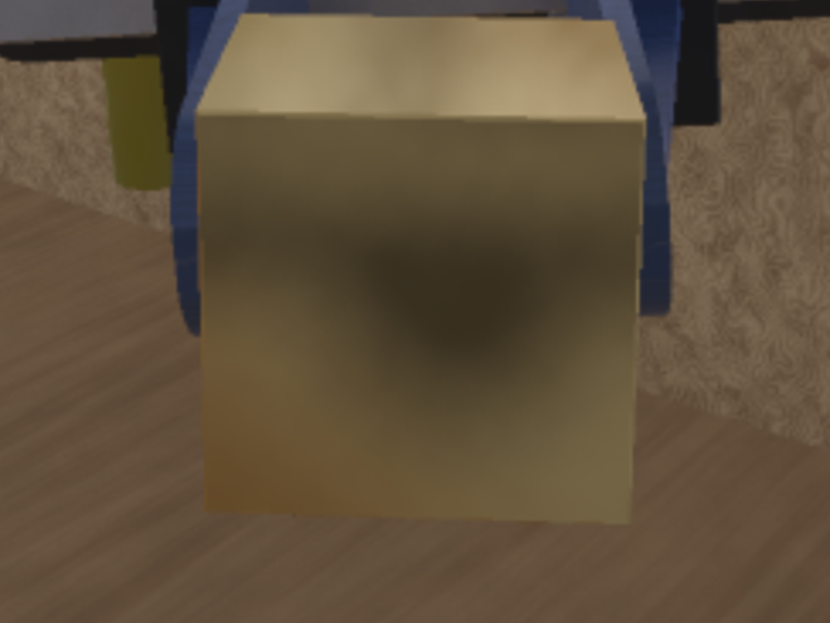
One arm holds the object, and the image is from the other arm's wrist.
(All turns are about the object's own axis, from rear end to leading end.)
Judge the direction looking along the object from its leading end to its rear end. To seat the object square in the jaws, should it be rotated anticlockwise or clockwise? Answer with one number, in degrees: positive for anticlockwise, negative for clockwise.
4
